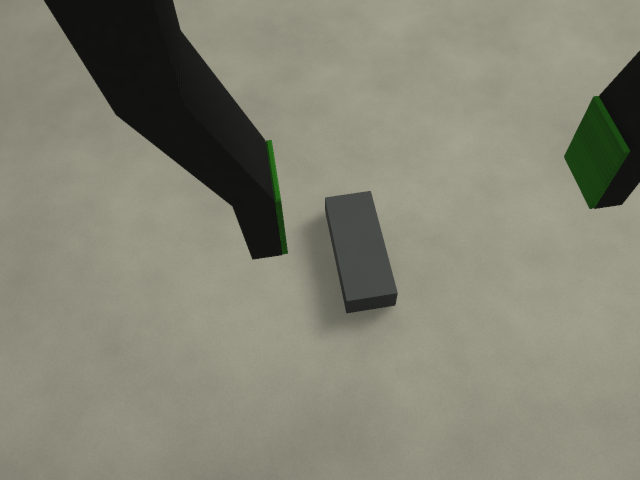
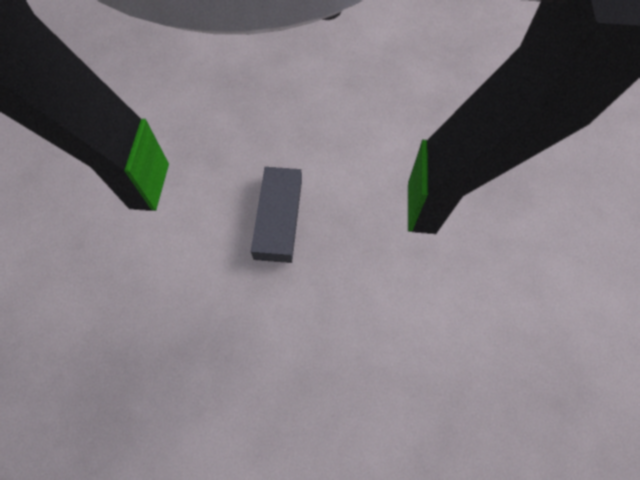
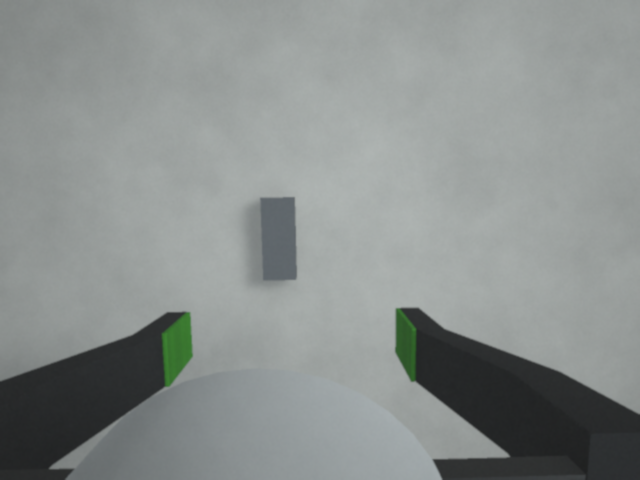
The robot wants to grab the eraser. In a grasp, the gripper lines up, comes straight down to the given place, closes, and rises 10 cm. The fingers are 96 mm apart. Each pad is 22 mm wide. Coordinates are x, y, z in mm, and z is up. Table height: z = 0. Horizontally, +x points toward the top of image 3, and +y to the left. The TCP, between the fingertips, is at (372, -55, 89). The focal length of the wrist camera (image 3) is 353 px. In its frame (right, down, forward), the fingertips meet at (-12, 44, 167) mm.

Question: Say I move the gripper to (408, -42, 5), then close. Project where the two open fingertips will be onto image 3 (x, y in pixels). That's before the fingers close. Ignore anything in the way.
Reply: (212, 239) and (350, 237)

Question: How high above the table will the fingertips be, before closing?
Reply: 5 mm

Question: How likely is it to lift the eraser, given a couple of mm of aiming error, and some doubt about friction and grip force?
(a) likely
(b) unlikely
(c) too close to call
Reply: a

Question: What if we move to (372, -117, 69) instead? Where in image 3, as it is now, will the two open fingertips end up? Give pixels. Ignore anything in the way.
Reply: (323, 319) and (503, 316)

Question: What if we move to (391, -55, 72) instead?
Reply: (202, 286) and (388, 283)

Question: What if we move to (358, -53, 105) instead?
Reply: (176, 378) and (398, 373)

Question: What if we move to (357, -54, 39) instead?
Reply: (219, 326) and (374, 323)

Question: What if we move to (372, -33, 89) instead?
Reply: (145, 334) and (349, 330)

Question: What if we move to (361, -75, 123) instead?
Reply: (215, 394) and (467, 388)
